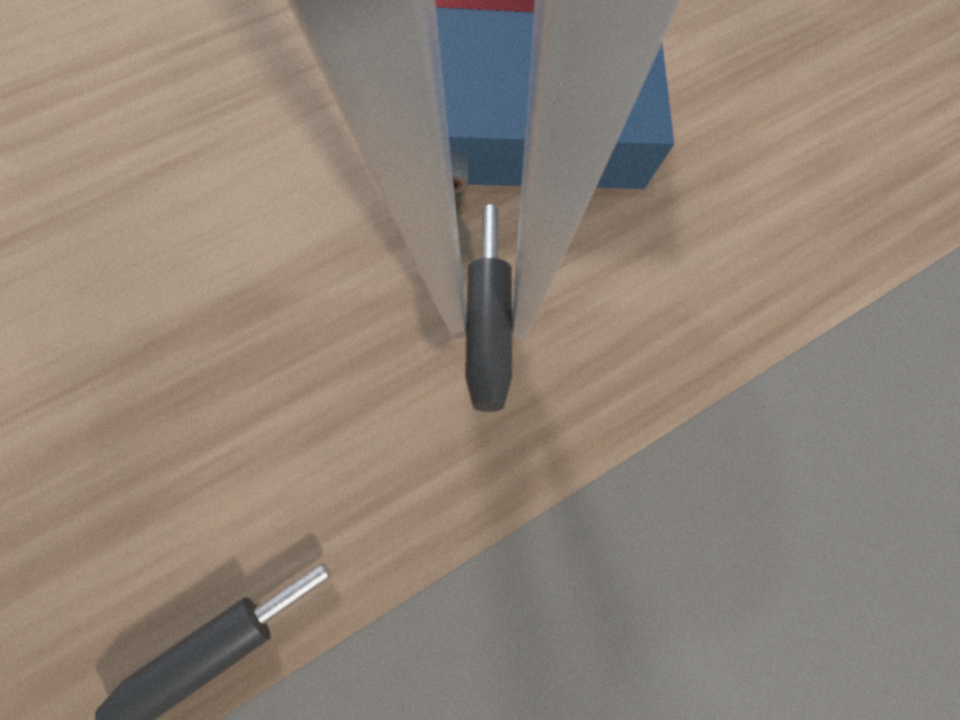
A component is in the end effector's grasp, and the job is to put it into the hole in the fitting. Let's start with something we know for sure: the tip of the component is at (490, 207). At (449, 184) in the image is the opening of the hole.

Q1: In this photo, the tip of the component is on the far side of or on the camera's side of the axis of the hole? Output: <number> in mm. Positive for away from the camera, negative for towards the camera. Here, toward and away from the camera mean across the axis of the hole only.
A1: -1.3
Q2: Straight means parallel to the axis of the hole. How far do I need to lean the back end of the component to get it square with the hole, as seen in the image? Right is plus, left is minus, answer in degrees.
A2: 2°
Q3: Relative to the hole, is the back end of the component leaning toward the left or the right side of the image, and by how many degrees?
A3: Toward the left side, 2 degrees
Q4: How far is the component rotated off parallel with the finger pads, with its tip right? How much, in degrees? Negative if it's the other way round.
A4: +1
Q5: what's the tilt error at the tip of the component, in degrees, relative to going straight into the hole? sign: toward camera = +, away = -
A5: -8°
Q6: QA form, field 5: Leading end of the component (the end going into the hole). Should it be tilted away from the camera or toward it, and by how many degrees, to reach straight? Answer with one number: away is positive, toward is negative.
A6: -8°
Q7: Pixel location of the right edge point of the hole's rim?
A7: (458, 184)
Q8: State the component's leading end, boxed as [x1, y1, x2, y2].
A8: [484, 204, 495, 210]
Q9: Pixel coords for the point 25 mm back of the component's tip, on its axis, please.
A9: (489, 294)
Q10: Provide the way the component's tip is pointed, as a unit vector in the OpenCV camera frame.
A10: [0.01, -0.92, 0.38]
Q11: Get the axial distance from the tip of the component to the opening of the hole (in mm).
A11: 7.6
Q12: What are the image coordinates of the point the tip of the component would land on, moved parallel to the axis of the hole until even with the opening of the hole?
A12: (489, 181)
